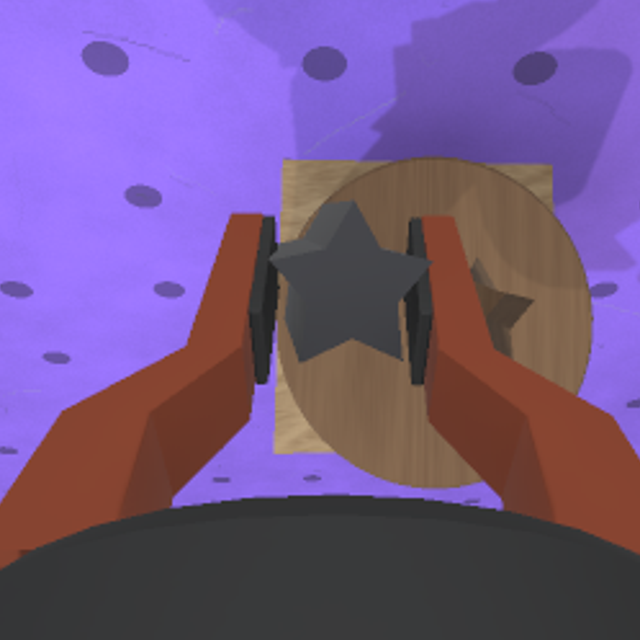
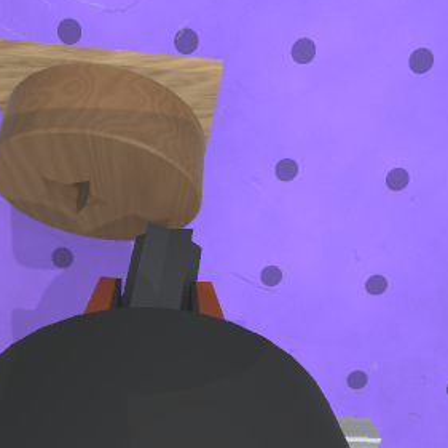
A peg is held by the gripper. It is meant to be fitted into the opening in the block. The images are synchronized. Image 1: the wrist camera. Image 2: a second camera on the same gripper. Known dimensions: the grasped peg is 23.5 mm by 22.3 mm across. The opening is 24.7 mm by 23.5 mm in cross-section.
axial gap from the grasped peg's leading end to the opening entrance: 6.4 mm

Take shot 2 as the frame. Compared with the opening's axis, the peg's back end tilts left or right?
left

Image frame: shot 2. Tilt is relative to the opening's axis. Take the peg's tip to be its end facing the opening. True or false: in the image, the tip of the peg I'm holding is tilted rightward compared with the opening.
True
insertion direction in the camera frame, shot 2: [0.09, -0.90, 0.42]
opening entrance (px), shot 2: [70, 195]
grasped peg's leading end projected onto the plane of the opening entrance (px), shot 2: [171, 220]
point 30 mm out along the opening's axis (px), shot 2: [51, 284]

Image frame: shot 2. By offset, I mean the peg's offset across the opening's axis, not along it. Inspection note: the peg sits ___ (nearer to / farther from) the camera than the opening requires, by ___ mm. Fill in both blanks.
Farther from, 6.6 mm

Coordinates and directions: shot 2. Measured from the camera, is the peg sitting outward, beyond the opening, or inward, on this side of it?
Outward
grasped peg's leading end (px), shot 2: [169, 237]
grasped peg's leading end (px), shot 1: [322, 266]
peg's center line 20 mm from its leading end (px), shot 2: [158, 293]
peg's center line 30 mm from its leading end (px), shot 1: [343, 281]
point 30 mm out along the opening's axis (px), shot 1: [525, 348]
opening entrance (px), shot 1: [478, 318]
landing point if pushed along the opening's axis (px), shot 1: [321, 263]

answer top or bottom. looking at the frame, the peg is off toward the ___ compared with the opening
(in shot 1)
top

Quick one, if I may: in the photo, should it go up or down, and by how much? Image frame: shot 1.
Down, 11.5 mm
